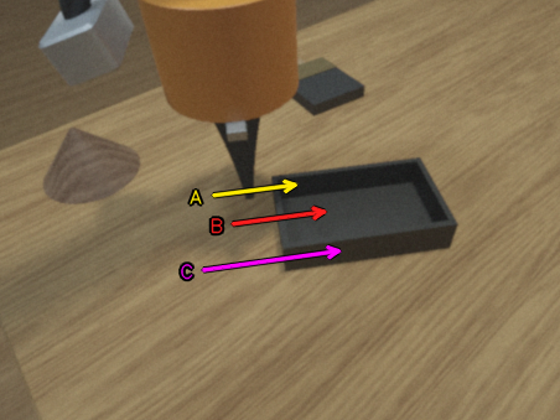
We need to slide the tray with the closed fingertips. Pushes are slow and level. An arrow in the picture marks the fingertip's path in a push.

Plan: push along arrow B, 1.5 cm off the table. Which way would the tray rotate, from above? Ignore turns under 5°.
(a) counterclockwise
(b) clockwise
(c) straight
c
